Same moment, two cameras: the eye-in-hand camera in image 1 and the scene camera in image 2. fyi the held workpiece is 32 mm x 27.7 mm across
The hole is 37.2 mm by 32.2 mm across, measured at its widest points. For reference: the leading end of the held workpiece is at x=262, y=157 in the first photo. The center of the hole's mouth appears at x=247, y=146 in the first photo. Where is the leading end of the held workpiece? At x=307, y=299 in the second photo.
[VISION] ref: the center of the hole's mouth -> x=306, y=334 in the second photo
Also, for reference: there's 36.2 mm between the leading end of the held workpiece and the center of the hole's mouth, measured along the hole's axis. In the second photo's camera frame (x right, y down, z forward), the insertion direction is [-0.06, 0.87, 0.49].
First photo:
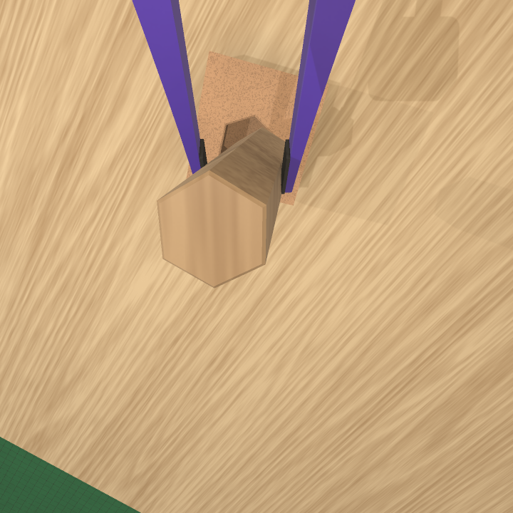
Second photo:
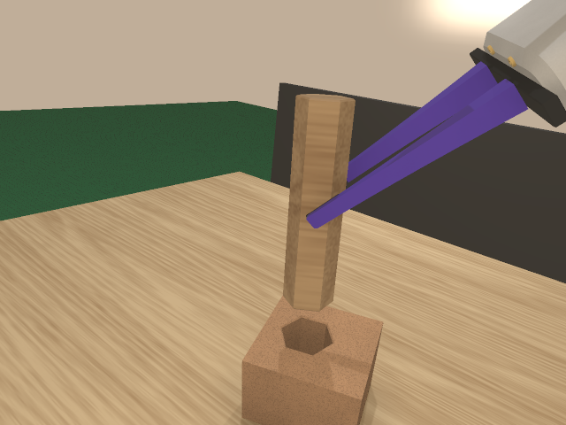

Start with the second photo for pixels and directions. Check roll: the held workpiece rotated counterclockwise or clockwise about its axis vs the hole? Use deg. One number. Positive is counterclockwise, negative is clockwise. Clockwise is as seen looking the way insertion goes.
+14

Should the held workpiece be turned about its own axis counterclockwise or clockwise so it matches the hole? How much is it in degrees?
14 degrees clockwise

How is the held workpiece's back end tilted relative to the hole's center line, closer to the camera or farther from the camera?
farther

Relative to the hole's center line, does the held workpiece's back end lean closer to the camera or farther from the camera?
farther
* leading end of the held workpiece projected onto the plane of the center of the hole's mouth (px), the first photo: x=259, y=149
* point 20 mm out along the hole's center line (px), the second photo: x=309, y=311

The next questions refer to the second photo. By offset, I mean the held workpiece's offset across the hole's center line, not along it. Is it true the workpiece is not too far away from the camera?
Yes

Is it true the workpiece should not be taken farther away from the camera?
No
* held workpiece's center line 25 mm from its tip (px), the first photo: x=256, y=165
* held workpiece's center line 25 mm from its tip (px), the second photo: x=310, y=264
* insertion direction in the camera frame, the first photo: [-0.03, -0.39, 0.92]
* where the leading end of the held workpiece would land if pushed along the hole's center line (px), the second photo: x=303, y=341
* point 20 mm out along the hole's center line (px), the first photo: x=248, y=150
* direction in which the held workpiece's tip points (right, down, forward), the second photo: [-0.06, 0.93, 0.36]

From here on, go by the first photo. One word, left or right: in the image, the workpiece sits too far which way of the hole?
right

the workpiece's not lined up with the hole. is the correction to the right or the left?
to the left
